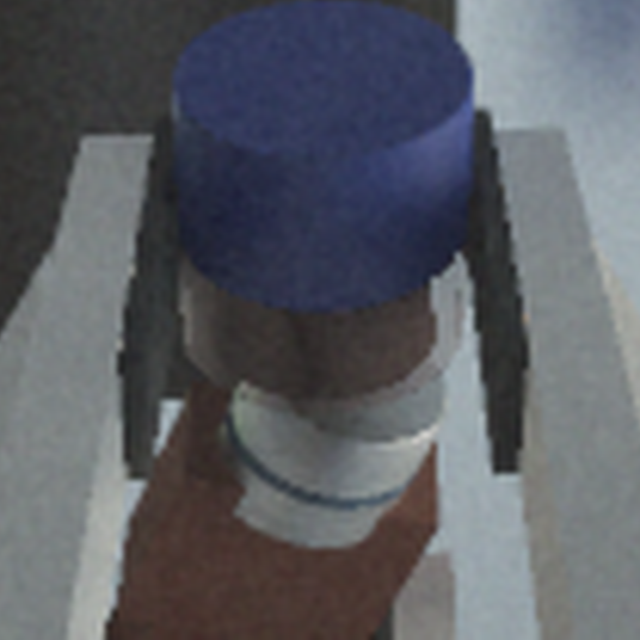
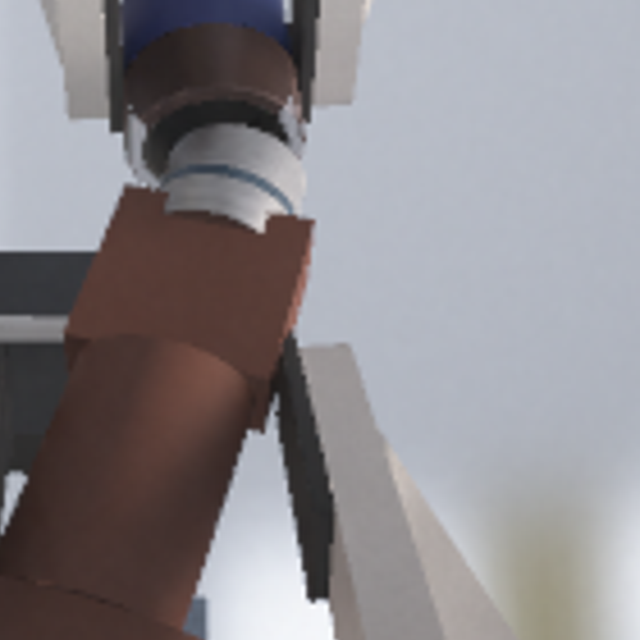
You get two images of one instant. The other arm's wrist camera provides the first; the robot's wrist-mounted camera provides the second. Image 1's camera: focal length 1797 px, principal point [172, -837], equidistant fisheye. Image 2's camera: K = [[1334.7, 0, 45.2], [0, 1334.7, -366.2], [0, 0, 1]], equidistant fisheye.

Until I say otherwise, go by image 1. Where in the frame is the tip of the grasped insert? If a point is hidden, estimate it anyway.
[354, 375]
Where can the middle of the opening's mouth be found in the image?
[323, 327]
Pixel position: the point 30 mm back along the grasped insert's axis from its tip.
[235, 599]
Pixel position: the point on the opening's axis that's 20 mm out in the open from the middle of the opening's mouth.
[322, 500]
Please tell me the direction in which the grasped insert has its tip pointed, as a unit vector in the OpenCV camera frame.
[0.28, -0.95, -0.11]
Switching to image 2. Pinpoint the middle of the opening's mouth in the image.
[215, 149]
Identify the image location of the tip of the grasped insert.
[239, 168]
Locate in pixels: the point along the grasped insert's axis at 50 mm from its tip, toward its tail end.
[97, 567]
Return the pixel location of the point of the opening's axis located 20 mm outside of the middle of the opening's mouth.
[228, 290]
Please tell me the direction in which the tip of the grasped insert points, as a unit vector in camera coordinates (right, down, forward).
[0.34, -0.45, 0.83]
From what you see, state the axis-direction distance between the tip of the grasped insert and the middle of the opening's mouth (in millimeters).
4.1 mm
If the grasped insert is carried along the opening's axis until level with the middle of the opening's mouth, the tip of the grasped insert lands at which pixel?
[236, 141]
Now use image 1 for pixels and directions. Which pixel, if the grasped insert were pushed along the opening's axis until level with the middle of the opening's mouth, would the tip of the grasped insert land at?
[355, 337]
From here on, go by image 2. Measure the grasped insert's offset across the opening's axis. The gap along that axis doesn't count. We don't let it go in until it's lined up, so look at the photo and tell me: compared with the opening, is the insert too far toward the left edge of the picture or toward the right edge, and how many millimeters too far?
Toward the right edge, 2.5 mm
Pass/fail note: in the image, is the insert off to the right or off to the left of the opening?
Off to the right
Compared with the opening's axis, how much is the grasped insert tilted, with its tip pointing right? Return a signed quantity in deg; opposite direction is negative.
18
